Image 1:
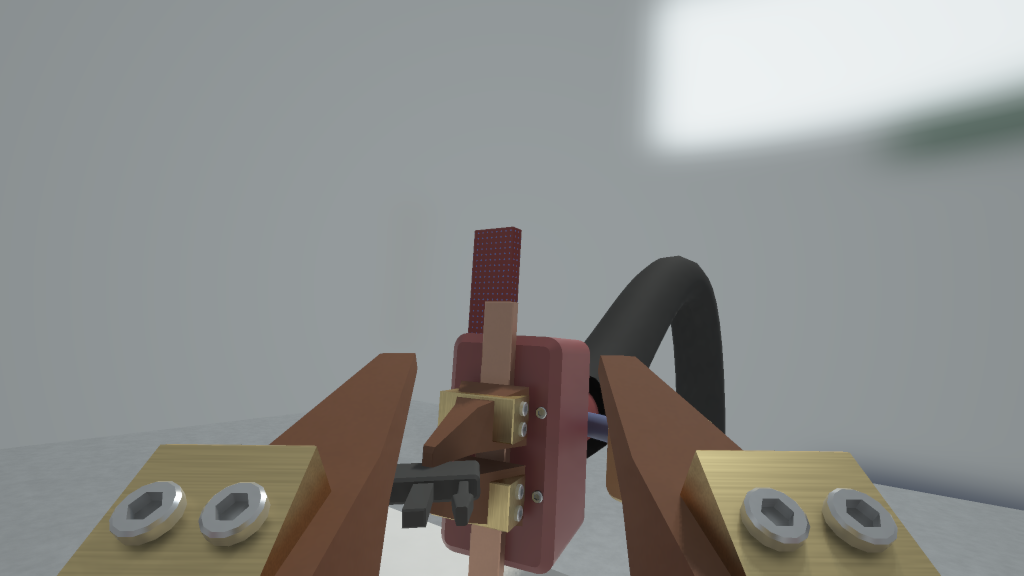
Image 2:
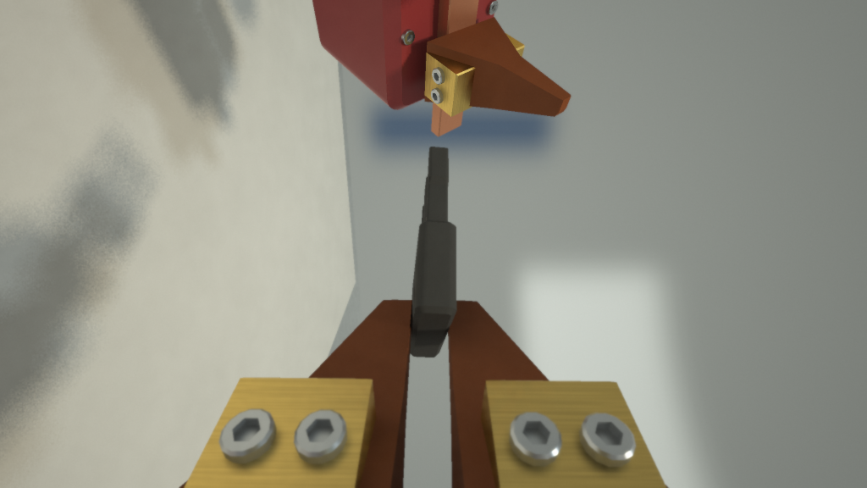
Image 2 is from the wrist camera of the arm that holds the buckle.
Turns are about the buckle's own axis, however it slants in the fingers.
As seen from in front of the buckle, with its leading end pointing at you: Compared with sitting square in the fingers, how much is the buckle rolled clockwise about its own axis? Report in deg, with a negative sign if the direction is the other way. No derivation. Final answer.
-5
